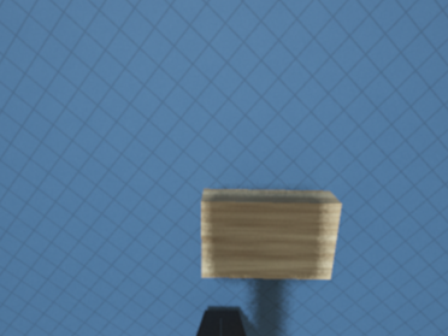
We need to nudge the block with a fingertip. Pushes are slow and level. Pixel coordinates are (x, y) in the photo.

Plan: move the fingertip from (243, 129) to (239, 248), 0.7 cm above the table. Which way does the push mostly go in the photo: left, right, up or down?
down

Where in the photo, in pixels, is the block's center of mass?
(266, 233)

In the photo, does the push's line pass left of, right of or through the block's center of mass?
Left of it

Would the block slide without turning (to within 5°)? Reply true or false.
false
